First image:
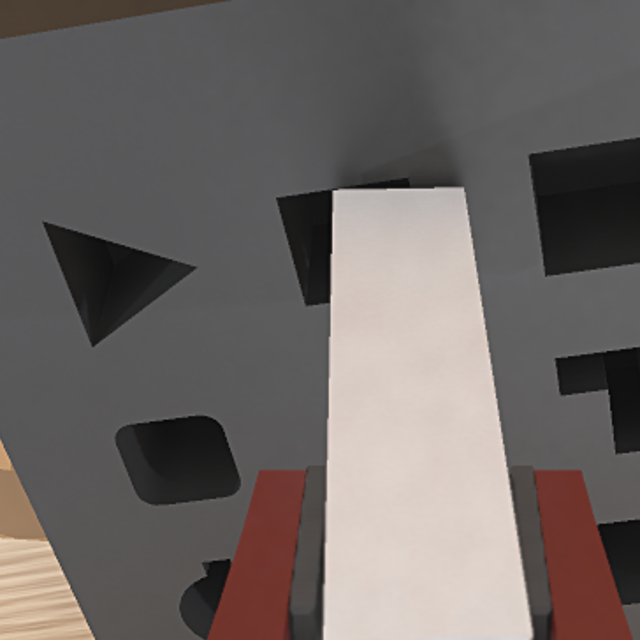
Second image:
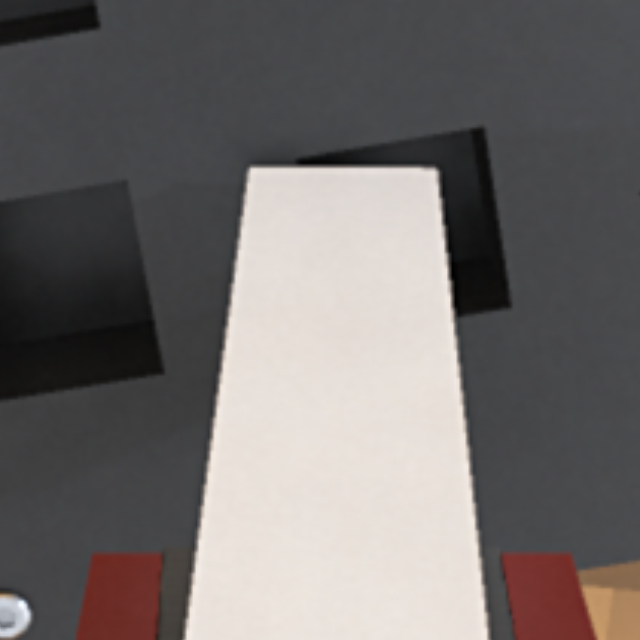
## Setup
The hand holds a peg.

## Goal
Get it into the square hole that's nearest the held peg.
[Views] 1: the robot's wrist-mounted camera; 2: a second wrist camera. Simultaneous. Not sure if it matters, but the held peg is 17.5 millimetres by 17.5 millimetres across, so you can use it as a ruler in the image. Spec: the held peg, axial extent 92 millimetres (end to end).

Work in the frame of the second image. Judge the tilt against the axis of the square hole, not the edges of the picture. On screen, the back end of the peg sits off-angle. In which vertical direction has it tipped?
Down

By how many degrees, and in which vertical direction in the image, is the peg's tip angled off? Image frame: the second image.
7° up

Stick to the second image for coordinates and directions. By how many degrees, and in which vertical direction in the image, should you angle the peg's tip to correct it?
7° down

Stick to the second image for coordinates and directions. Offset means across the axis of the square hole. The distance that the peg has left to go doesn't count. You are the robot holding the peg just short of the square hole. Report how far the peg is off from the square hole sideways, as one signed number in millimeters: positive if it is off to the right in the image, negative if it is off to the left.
-6 mm

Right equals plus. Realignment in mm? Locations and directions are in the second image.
6 mm

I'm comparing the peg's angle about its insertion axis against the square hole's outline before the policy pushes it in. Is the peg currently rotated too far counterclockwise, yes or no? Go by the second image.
No.

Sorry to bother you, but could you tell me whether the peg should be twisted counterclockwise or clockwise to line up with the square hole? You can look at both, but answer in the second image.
Counterclockwise

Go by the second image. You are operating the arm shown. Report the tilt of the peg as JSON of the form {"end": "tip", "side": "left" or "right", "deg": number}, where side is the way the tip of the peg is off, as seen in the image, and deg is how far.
{"end": "tip", "side": "right", "deg": 2}

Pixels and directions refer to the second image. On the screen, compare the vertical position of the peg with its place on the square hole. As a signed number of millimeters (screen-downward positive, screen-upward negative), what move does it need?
-1 mm

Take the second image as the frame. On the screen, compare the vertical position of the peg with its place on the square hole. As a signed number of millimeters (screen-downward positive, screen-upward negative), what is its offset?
+1 mm

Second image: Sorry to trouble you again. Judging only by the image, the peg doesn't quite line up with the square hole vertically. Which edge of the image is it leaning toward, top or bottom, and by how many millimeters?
Bottom, 1 mm
